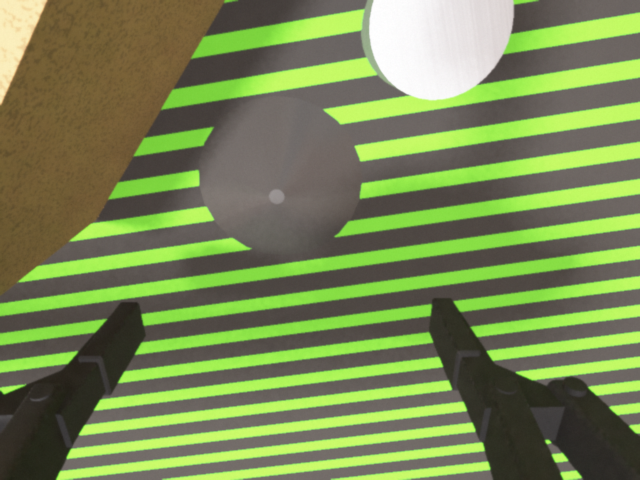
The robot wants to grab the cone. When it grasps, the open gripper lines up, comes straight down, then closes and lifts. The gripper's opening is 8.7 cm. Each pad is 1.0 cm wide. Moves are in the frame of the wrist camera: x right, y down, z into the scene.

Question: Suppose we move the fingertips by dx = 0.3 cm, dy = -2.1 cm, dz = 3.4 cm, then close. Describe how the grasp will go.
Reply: A finger catches its edge, and pushes it aside.
